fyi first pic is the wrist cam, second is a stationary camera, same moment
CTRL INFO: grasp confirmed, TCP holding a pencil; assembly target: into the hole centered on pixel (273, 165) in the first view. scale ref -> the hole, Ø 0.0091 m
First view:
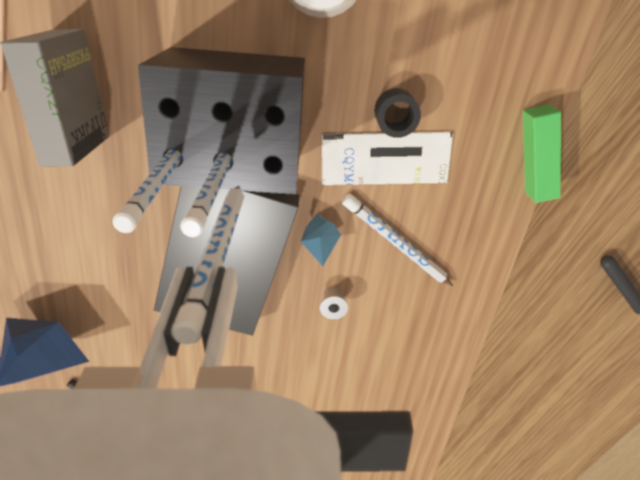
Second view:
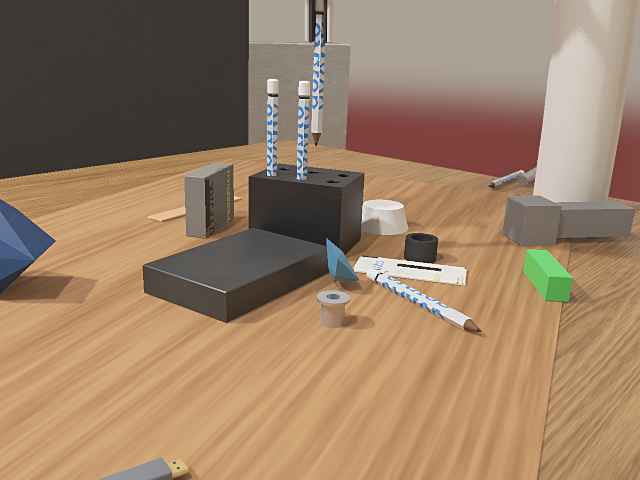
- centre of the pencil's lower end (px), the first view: (238, 186)
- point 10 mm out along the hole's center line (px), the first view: (271, 172)
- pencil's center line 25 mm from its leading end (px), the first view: (230, 210)
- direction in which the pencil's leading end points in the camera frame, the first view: [-0.01, -0.49, 0.87]
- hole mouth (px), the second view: (332, 181)
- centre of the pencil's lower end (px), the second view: (316, 146)
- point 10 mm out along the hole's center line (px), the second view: (333, 168)
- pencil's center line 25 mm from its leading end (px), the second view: (317, 112)
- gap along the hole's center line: 25.5 mm
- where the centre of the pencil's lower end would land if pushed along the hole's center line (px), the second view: (314, 180)
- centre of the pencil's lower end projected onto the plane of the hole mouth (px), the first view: (245, 166)

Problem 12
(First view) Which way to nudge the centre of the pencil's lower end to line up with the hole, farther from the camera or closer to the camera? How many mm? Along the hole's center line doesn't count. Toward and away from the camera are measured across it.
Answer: 5.0 mm closer

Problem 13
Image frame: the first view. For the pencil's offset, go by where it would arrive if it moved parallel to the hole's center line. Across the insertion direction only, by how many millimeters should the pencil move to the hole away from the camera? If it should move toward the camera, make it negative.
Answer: -5.0 mm

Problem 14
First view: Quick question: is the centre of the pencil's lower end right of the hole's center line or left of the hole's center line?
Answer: left

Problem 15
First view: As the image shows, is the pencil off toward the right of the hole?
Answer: No
